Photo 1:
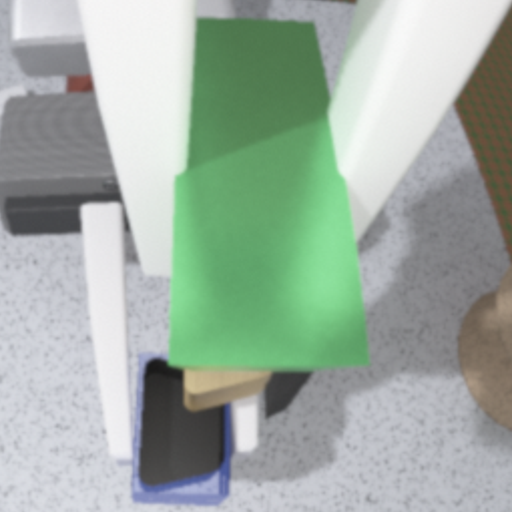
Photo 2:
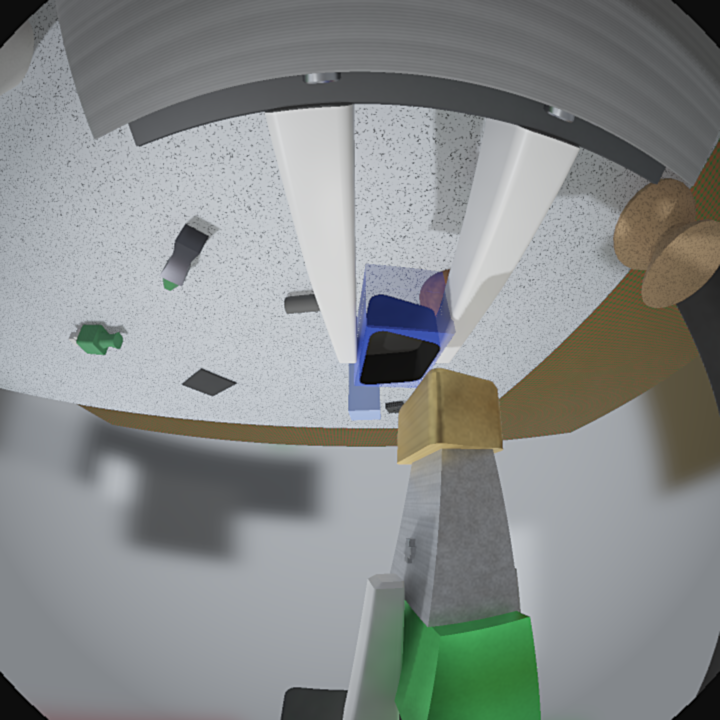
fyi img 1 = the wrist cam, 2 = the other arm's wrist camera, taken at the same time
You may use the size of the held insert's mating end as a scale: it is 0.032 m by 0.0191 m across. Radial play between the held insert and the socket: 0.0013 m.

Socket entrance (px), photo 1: (183, 421)
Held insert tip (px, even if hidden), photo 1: (225, 347)
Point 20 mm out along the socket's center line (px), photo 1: (189, 397)
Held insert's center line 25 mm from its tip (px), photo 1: (233, 304)
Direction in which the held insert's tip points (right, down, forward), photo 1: [0.05, 0.48, 0.87]
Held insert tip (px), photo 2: (446, 395)
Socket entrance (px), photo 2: (398, 363)
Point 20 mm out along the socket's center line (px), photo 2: (401, 425)
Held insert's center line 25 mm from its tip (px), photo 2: (447, 495)
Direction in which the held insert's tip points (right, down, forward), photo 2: [0.07, -0.89, 0.45]
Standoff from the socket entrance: 16 mm
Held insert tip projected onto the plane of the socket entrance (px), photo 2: (438, 341)
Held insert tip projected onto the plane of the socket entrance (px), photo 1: (217, 371)
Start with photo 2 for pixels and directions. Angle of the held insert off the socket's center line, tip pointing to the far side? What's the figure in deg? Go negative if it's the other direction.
-1
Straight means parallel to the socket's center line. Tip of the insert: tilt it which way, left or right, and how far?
4° to the left
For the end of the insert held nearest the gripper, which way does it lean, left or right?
left
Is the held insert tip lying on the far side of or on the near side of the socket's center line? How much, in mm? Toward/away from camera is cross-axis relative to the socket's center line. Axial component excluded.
Near side, 11 mm
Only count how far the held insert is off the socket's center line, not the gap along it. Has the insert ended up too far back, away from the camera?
No
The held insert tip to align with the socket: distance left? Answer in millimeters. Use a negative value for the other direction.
+13
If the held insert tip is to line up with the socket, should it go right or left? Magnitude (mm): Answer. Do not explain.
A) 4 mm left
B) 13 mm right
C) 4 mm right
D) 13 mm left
D
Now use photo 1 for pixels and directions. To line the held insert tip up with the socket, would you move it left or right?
Left
